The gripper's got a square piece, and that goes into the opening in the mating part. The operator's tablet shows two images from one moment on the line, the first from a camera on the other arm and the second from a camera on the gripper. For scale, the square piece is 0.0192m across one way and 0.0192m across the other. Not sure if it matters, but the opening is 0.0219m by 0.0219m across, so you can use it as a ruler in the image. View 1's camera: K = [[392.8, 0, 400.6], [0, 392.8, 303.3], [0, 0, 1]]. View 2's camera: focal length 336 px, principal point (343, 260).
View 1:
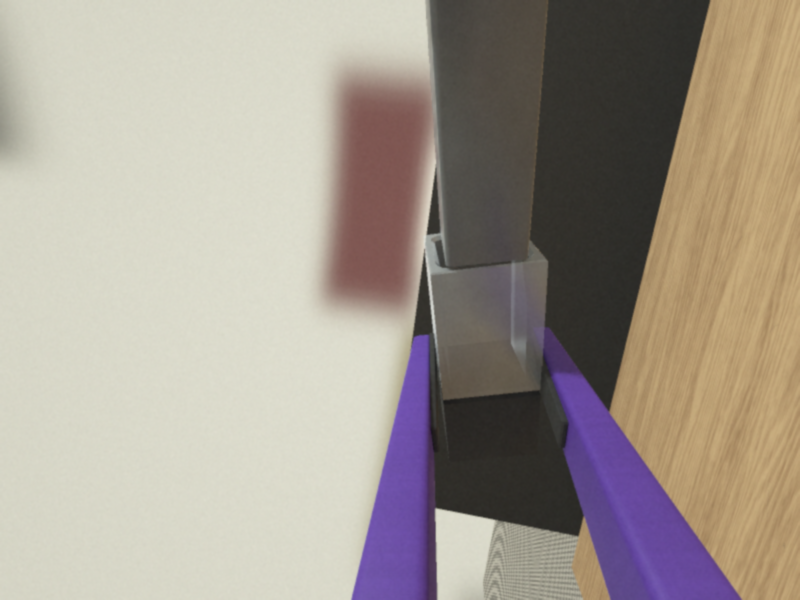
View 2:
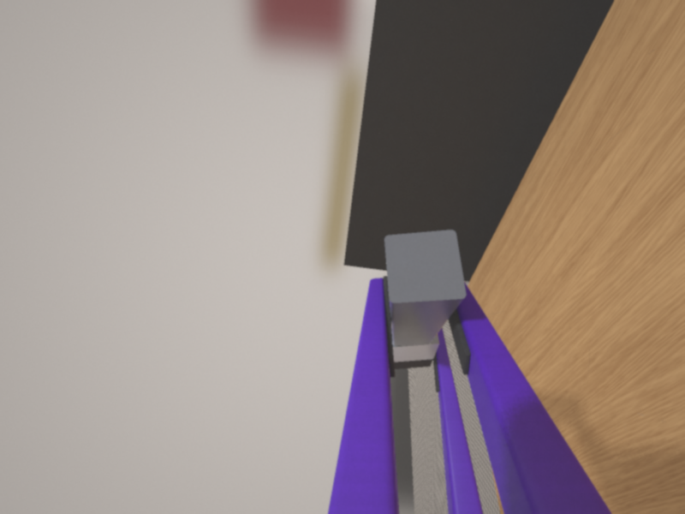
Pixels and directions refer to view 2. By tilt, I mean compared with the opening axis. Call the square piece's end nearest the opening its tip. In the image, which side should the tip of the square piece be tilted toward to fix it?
Right
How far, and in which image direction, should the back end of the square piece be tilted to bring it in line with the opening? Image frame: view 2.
2° to the left
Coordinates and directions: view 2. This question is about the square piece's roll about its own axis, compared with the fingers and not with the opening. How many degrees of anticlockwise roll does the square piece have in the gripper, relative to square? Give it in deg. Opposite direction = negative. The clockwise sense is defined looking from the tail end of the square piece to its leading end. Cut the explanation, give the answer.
0
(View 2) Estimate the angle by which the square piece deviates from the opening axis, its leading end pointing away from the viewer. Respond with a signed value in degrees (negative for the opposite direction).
6
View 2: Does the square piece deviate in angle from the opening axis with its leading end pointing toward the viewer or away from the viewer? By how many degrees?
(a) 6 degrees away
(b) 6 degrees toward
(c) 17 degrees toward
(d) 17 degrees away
a
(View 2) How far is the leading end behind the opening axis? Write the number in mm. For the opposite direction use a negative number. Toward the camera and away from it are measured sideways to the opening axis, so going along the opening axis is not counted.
-4
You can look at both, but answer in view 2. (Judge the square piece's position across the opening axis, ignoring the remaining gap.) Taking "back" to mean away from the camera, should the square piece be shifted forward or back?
back
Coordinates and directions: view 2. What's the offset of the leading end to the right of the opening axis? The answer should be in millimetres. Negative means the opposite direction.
1
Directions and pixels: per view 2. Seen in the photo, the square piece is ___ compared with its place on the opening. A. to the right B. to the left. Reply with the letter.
A
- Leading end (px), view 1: (481, 244)
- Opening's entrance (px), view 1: (478, 245)
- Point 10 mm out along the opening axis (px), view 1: (476, 208)
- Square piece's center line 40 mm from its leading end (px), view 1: (480, 59)
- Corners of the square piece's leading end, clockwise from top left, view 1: (440, 231), (511, 224), (529, 259), (446, 267)
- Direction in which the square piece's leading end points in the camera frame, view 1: [0.12, 0.81, 0.58]
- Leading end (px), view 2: (409, 326)
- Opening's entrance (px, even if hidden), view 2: (408, 319)
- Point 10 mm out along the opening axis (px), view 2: (408, 314)
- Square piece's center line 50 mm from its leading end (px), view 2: (414, 304)
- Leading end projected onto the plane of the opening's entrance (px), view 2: (409, 327)
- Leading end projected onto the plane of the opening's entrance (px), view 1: (481, 251)
